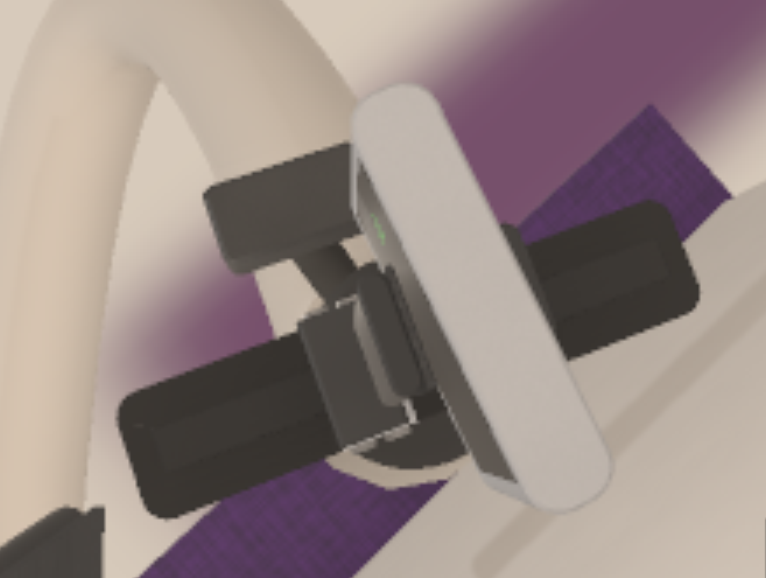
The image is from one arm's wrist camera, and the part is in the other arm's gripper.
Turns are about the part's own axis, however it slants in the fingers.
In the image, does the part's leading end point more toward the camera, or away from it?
toward
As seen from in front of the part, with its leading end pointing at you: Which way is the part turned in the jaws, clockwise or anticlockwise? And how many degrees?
anticlockwise, 5.5 degrees
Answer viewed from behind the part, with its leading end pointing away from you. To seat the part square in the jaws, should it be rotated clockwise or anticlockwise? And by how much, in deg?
anticlockwise, 5.5 degrees
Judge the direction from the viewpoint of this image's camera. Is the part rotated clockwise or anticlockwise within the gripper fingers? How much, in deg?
anticlockwise, 5.5 degrees
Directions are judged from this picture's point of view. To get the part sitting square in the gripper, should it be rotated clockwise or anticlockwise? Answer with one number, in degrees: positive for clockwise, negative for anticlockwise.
5.5
